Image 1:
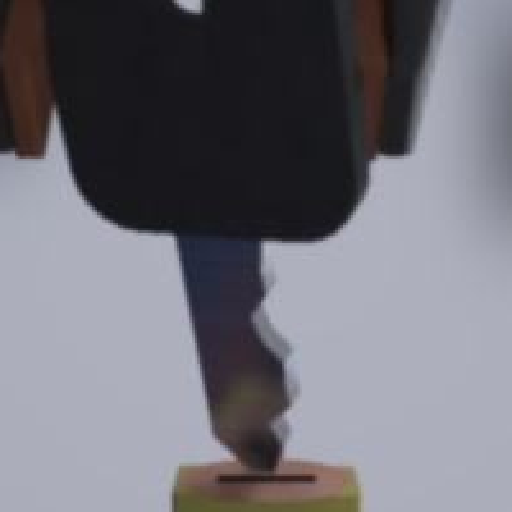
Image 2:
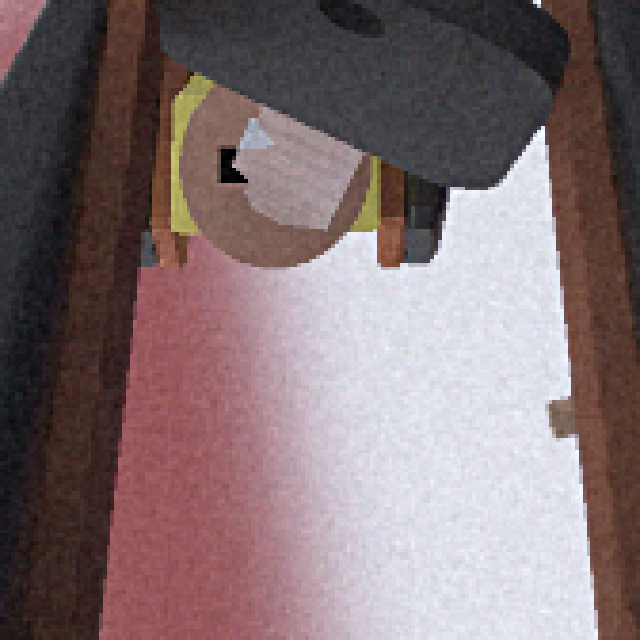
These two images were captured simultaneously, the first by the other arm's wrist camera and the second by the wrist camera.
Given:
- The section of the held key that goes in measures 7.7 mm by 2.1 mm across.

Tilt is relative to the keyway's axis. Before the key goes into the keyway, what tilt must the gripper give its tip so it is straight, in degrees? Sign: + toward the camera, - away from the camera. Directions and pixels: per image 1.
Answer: +24°
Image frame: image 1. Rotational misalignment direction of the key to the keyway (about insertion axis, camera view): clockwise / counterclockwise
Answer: clockwise
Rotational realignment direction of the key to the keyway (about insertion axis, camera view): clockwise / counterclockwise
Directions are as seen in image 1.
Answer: counterclockwise
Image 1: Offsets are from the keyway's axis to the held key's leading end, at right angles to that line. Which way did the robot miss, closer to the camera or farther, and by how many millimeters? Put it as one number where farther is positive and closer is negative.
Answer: +2.5 mm
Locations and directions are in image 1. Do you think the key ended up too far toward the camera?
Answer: No
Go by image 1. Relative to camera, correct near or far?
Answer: Near
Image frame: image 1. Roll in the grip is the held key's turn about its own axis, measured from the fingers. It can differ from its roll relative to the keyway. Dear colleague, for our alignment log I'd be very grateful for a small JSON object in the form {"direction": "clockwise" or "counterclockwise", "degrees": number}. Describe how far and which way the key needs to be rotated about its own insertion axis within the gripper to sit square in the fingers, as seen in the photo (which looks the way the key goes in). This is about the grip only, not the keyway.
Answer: {"direction": "counterclockwise", "degrees": 22}
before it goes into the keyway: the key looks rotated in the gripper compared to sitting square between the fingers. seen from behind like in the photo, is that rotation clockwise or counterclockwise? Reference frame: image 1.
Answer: clockwise
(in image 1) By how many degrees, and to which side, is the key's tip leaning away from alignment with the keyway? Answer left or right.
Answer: 8 degrees, right
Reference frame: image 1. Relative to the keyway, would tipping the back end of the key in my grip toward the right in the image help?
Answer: Yes
